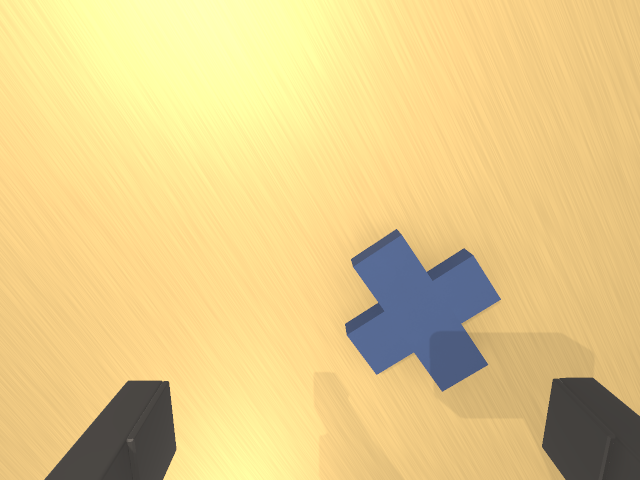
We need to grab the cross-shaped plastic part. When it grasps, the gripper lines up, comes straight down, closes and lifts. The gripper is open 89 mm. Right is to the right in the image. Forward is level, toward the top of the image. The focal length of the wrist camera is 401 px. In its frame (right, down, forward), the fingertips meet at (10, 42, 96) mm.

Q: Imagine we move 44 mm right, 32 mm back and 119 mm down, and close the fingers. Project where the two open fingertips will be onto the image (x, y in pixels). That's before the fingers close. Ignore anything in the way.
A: (335, 319) and (498, 318)

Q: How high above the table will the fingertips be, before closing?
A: 7 mm

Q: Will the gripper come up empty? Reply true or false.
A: false
